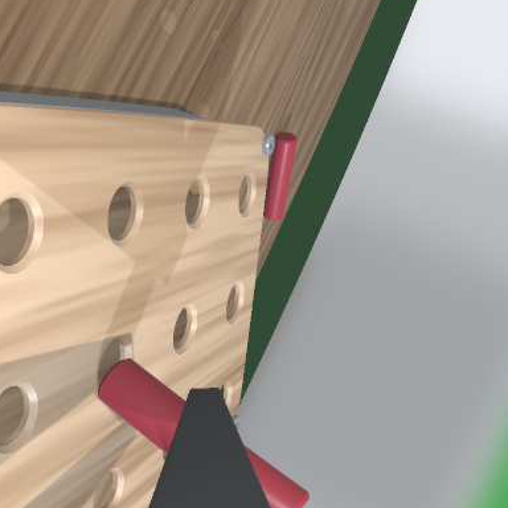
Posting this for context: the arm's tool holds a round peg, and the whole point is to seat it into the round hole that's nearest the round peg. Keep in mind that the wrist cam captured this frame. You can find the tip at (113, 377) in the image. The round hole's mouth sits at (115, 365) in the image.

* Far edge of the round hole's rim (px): (127, 369)
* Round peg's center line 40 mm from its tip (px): (261, 491)
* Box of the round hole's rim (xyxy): [100, 340, 129, 390]
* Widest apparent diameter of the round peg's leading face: 43 px
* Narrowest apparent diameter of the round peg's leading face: 15 px
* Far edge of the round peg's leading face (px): (121, 378)
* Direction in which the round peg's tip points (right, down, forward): [-0.78, -0.53, 0.34]
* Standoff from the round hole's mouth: 1.9 mm
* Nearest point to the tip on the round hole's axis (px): (122, 368)
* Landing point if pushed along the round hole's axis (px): (105, 374)
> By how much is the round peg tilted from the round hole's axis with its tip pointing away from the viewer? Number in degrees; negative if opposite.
-8
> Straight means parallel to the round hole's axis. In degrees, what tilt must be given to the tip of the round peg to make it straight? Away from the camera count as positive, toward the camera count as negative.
+8°
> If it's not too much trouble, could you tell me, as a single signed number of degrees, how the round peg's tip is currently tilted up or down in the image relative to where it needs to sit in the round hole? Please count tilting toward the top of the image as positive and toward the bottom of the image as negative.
+20°
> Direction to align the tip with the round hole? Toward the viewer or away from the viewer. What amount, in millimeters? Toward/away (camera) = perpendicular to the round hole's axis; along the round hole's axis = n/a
Away, 3.0 mm
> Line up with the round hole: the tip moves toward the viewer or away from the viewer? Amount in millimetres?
Away, 3.0 mm
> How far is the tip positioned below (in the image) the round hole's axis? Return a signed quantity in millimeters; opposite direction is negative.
2.5
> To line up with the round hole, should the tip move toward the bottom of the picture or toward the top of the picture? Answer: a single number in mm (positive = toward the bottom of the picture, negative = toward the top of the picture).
-2.5
